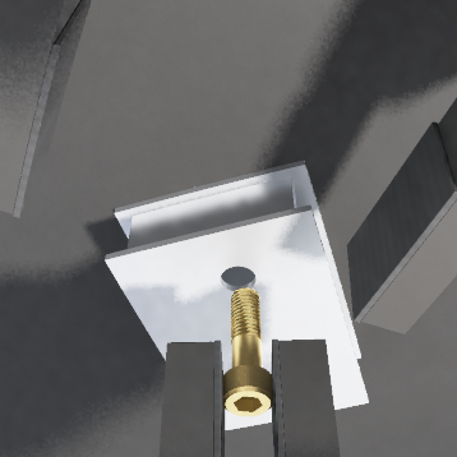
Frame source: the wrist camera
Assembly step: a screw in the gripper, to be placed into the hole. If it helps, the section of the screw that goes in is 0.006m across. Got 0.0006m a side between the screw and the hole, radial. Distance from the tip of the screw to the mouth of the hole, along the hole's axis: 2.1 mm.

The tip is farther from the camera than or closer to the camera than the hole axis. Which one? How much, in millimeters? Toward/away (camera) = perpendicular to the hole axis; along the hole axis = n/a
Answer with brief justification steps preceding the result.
Tip at (245, 297), hole at (238, 279)
Gap along the axis ≈ 2.1 mm
Pushed straight in, it lands at (245, 290)
Its miss has a component of 10.9 px farther from the camera
Scale that way ≈ 3.46 px/mm
Offset = 10.9 / 3.46 = 3.2 mm
Answer: Farther, 3.2 mm
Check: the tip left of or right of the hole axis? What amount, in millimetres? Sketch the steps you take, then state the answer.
Tip at (245, 297), hole at (238, 279)
Gap along the axis ≈ 2.1 mm
Pushed straight in, it lands at (245, 290)
Its miss has a component of 7.0 px right
Scale that way ≈ 4.88 px/mm
Offset = 7.0 / 4.88 = 1.4 mm
Answer: Right, 1.4 mm
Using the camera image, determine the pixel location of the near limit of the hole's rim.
(237, 266)
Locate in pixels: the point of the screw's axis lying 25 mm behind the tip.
(247, 396)
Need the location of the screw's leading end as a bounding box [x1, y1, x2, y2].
[231, 287, 259, 306]
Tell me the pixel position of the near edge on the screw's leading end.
(245, 287)
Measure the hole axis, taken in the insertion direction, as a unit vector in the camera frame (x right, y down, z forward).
[-0.05, -0.68, 0.73]
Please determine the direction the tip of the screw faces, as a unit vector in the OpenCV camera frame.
[-0.05, -0.68, 0.73]
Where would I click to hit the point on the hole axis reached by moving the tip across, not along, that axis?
(238, 286)
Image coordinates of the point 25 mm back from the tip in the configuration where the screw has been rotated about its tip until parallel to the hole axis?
(247, 396)
